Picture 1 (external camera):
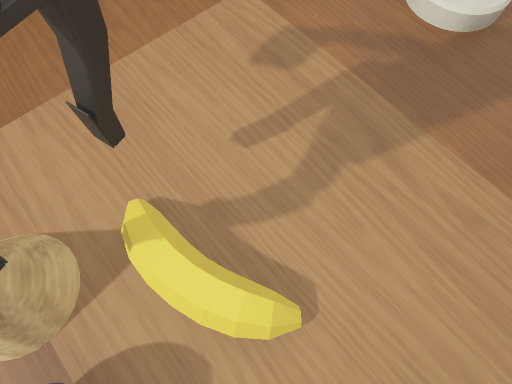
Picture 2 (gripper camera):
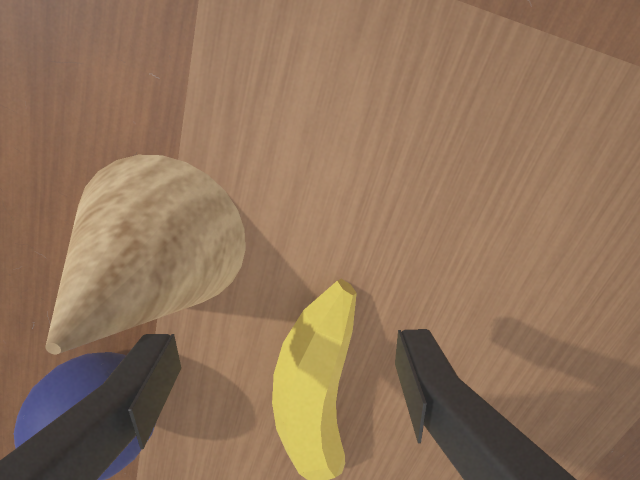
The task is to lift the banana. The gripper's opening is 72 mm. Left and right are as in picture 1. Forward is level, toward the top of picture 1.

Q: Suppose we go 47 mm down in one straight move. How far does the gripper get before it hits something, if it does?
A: About 16 mm
